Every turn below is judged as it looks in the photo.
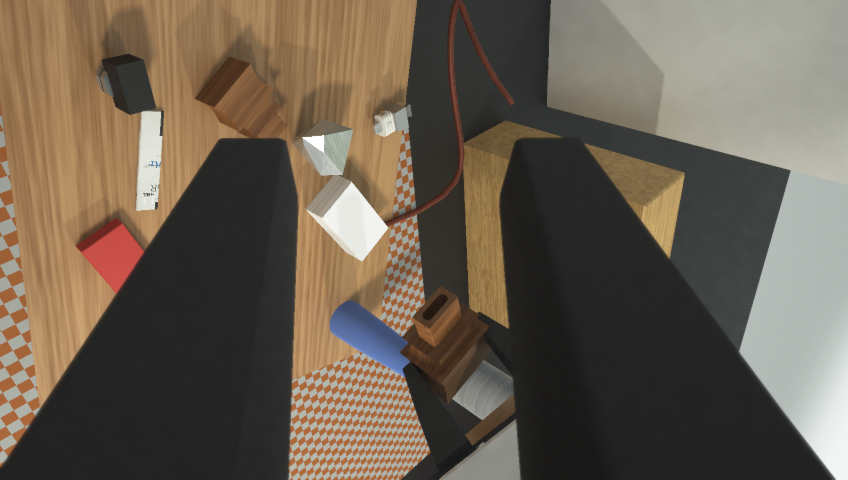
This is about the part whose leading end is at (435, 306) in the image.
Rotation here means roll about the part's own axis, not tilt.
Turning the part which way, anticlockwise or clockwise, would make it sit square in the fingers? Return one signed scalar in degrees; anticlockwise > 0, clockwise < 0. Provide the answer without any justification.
-15.8

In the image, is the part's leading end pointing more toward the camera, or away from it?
toward
